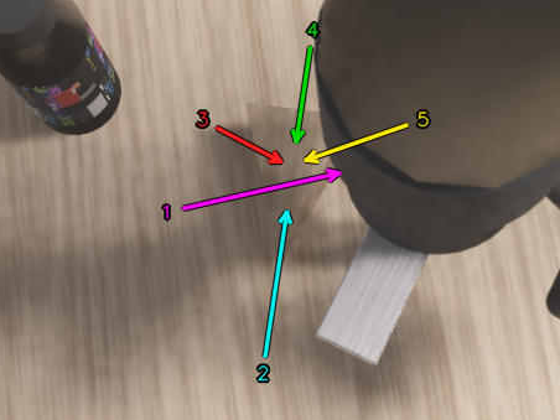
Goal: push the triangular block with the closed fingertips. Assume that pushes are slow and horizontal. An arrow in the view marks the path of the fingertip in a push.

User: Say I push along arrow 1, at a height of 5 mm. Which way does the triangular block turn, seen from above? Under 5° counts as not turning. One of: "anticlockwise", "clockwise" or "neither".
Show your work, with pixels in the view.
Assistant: The push goes from (184, 208) to (338, 173).
In the view, it goes mostly right.
The center of mass is at (294, 164). Projected to the push's height, it's at (295, 170).
The push's line passes below the center of mass.
Pushing right, below the center of mass, turns it counterclockwise.
Answer: anticlockwise
